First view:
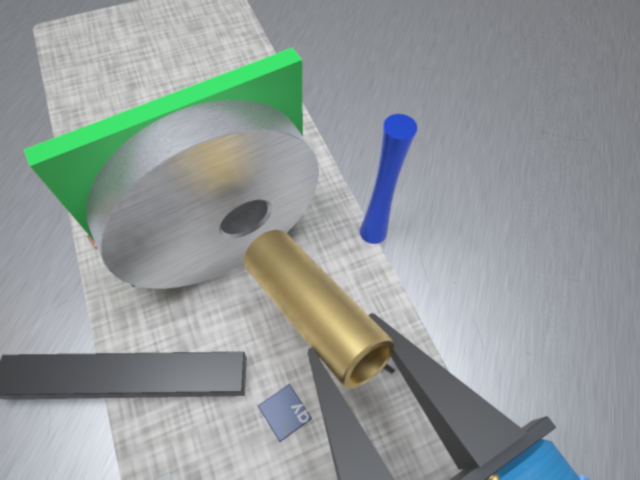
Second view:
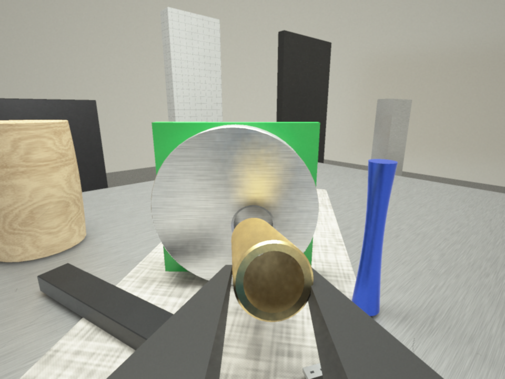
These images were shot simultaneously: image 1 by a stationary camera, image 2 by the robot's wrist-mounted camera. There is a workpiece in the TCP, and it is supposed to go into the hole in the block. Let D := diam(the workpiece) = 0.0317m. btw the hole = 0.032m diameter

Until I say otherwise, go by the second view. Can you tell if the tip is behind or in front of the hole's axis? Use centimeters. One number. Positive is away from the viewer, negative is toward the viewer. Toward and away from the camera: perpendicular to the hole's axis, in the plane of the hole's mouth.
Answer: -0.10
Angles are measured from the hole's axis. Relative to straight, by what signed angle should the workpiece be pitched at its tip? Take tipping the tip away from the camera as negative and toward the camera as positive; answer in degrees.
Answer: +16.4°
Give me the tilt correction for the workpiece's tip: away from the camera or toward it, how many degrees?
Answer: Toward the camera, 16.4°
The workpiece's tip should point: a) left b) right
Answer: b
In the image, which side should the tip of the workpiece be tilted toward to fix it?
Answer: Right
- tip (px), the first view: (267, 252)
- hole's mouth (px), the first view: (246, 219)
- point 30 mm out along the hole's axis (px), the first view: (269, 257)
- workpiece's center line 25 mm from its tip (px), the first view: (290, 277)
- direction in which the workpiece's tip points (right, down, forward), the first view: [-0.57, -0.55, 0.60]
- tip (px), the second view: (253, 240)
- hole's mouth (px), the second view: (253, 226)
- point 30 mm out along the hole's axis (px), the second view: (252, 243)
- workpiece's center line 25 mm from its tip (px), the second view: (256, 247)
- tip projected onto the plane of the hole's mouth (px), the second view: (254, 225)
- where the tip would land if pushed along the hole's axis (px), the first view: (247, 218)
